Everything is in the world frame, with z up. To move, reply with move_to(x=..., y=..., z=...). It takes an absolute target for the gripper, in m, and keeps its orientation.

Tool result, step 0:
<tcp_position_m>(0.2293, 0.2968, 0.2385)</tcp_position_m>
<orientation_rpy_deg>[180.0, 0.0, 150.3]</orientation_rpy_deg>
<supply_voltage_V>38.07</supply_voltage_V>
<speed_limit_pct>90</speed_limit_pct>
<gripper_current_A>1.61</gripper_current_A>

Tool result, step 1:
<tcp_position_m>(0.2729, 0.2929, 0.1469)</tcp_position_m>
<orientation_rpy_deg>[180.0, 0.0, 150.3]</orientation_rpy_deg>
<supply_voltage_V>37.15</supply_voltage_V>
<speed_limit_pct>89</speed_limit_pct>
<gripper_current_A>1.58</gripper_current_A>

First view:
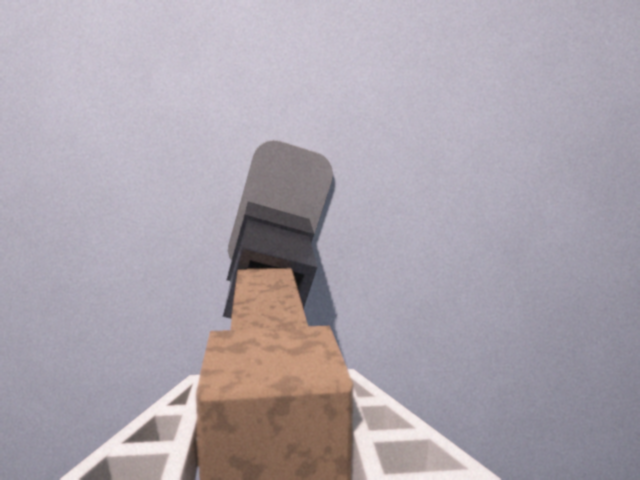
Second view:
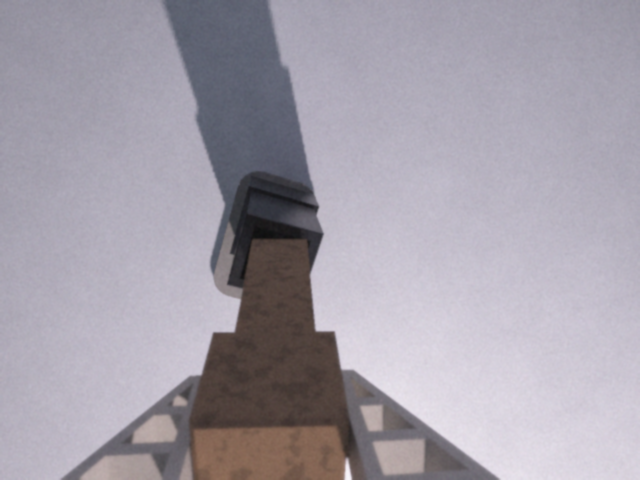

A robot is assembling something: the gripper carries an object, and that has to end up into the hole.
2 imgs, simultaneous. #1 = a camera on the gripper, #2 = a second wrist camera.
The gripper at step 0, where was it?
(0.2293, 0.2968, 0.2385)
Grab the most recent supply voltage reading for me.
37.15 V
